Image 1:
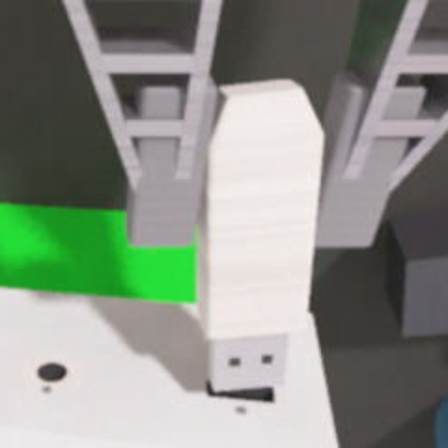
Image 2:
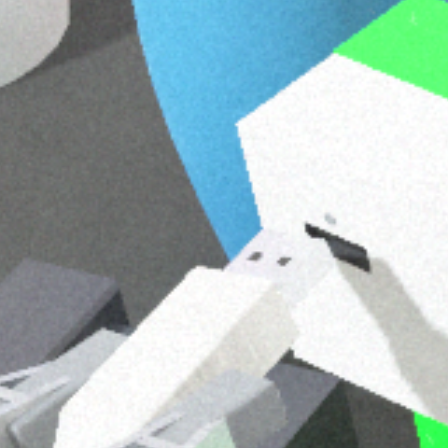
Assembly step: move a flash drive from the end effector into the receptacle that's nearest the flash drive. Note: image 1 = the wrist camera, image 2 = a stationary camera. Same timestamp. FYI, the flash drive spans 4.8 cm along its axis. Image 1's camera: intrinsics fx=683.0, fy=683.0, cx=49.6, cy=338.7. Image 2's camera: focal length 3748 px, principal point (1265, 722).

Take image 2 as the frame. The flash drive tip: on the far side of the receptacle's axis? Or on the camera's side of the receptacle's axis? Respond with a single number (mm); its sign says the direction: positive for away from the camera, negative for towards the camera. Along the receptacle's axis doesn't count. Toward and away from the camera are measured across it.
-3.3
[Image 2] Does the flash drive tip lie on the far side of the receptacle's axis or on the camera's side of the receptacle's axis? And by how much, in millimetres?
Camera's side, 3.3 mm
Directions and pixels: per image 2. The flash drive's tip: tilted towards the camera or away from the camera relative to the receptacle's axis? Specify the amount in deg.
0°
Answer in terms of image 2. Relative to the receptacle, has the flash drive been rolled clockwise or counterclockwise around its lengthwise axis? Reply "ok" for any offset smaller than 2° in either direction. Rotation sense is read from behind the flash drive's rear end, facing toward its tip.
Counterclockwise
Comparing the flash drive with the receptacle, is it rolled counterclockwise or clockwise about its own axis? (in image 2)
Counterclockwise
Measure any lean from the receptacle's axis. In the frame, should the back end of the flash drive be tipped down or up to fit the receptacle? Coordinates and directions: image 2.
up
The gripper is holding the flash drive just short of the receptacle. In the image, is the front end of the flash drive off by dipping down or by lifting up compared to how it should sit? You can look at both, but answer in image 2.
up
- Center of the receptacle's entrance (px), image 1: (240, 391)
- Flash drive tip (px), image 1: (246, 381)
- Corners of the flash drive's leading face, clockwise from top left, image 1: (208, 377), (278, 371), (285, 385), (213, 391)
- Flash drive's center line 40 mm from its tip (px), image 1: (256, 150)
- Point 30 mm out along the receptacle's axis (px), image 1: (268, 249)
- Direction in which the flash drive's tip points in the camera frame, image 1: [0.11, 0.85, 0.51]
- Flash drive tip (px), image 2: (299, 245)
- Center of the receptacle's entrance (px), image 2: (337, 247)
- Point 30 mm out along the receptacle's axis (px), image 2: (189, 360)
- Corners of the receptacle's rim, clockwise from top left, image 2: (302, 220), (366, 248), (372, 274), (309, 246)
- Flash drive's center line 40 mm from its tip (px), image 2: (127, 432)
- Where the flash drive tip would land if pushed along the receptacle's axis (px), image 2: (331, 221)
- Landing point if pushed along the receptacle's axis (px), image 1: (240, 409)
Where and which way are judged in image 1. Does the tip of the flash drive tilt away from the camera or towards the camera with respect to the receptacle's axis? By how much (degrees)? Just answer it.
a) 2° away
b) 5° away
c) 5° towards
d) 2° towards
c
